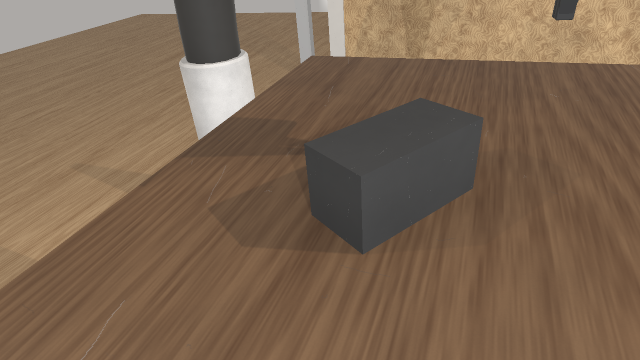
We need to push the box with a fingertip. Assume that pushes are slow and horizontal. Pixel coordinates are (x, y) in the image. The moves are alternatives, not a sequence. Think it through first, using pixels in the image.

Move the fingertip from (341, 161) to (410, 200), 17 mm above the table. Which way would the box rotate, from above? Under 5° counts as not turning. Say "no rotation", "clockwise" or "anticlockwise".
Center of mass: (394, 167)
Looking along the push, its line passes 9 mm right of the center of mass.
Pushing on the right turns it counterclockwise.
Answer: anticlockwise

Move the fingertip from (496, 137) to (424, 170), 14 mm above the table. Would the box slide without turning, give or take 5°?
Center of mass: (394, 167)
Looking along the push, its line passes 1 mm left of the center of mass.
That leaves almost no lever to turn it.
Answer: Yes
